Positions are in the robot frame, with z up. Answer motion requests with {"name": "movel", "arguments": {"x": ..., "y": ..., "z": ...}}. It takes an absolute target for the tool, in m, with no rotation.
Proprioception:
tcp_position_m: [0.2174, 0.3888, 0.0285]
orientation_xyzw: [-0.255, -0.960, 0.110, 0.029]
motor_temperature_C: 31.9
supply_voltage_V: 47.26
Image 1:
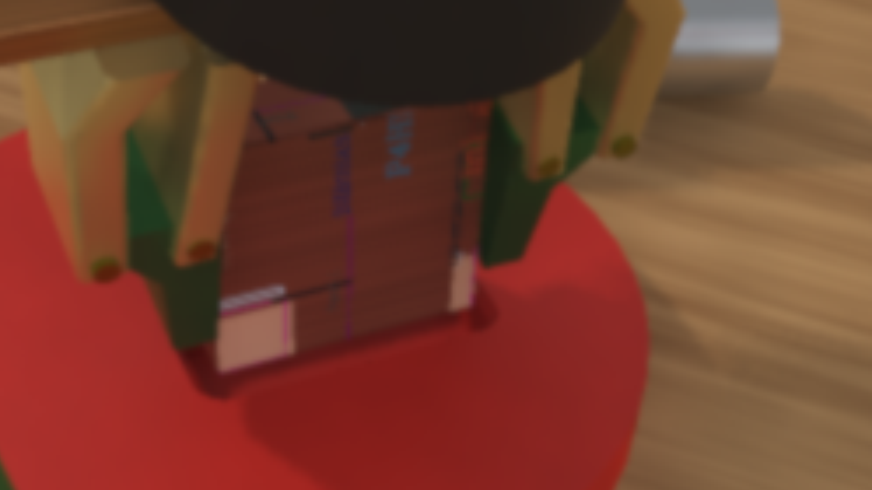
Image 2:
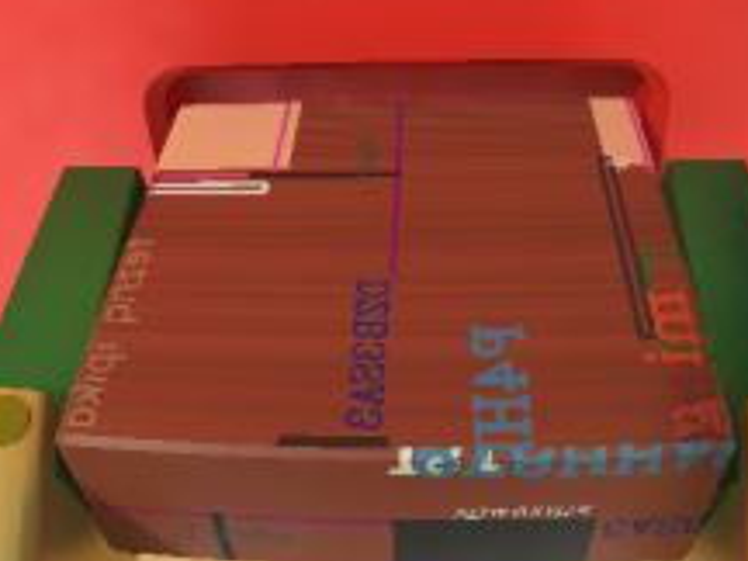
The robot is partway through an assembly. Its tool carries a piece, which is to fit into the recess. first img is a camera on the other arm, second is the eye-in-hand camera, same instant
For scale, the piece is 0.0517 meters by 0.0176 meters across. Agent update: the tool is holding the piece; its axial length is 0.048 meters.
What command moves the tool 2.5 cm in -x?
{"name": "movel", "arguments": {"x": 0.1924, "y": 0.3888, "z": 0.0285}}
